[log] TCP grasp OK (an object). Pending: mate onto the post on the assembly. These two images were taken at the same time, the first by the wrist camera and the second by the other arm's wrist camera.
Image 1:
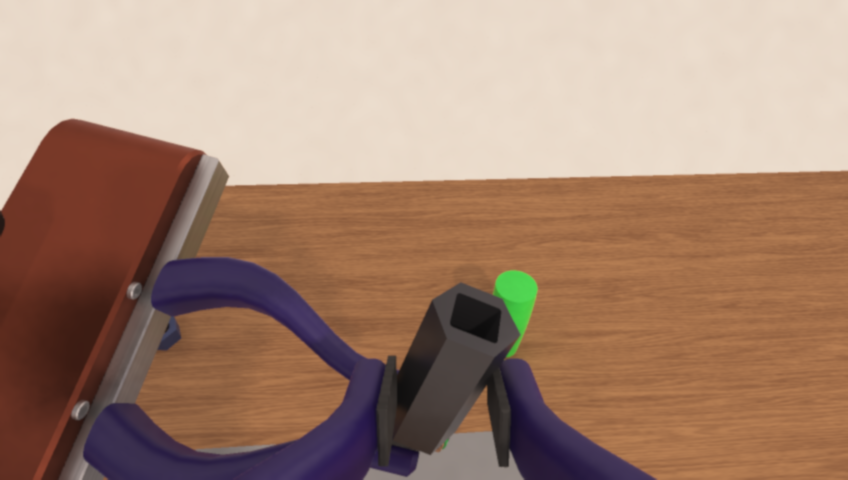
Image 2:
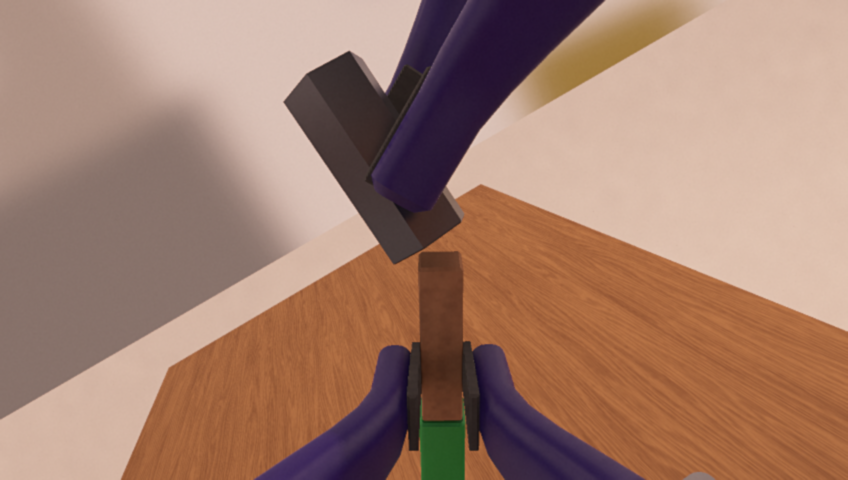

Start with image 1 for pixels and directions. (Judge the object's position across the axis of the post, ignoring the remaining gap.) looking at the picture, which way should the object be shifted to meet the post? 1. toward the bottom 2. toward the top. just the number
1

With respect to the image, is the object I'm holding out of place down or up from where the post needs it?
up

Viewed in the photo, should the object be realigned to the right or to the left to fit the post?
Right

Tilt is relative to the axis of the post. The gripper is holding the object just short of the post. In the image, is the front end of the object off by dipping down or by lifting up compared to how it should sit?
down

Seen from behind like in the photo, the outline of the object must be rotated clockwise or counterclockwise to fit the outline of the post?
counterclockwise

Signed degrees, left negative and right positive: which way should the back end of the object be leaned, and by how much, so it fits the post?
-20.2°
